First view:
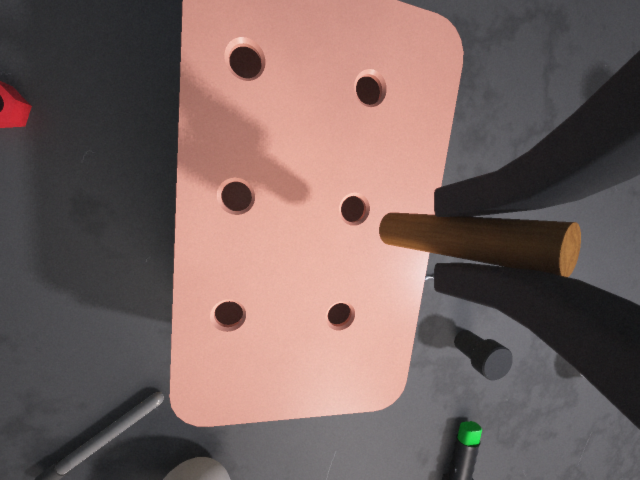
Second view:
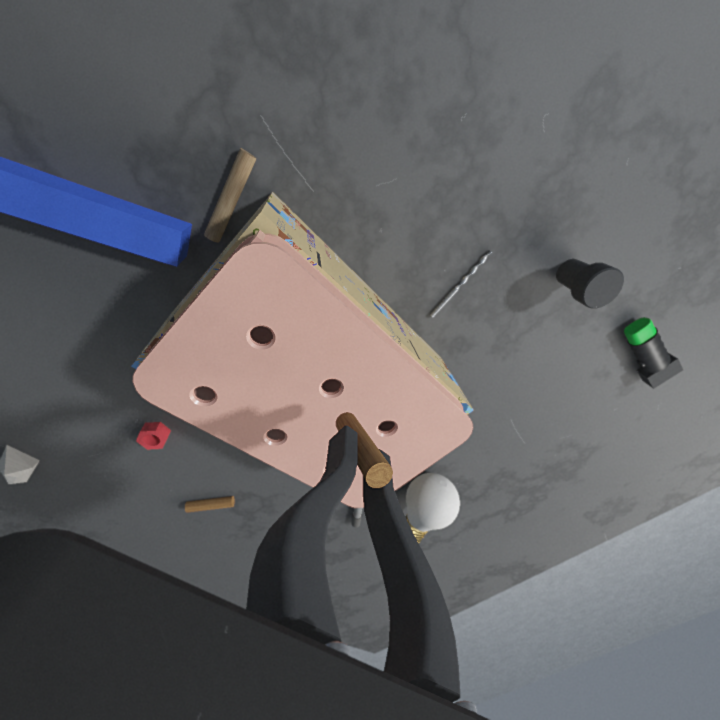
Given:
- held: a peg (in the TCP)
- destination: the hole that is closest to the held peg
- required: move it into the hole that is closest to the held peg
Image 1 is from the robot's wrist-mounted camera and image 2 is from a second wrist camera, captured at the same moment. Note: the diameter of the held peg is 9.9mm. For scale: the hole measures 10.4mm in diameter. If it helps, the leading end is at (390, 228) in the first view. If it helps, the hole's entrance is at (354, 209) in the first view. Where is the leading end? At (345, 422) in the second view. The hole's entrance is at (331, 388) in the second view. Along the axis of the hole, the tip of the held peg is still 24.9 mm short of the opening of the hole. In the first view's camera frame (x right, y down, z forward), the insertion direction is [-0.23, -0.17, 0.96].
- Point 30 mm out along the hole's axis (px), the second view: (335, 429)
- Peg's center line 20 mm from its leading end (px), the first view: (452, 236)
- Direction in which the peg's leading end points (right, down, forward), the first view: [-0.53, -0.13, 0.84]
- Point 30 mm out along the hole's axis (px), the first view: (392, 216)
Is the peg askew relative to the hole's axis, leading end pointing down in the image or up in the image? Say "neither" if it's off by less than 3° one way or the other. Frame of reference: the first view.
Down
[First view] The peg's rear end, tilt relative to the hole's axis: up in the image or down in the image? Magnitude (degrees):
5° up
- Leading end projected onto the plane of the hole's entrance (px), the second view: (341, 389)
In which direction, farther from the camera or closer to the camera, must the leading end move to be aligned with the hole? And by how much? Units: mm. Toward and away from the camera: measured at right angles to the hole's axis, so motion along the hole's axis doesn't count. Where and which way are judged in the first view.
3.3 mm closer
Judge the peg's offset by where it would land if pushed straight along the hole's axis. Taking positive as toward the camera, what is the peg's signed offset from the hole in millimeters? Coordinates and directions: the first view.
-3.3 mm
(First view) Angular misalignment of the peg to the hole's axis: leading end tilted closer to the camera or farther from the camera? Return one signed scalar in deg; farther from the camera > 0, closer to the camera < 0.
-18
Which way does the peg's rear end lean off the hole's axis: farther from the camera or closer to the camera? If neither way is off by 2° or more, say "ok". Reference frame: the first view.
Farther
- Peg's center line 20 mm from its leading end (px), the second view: (359, 444)
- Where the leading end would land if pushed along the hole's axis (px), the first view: (360, 220)
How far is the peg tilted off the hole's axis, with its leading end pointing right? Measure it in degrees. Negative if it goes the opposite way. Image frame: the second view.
-12
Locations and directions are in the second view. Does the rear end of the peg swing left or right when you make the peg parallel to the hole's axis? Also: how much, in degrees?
12° left
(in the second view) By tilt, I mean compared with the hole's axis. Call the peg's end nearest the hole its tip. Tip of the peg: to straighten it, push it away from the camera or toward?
Toward
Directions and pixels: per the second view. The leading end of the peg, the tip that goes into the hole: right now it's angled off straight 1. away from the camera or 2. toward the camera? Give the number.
1
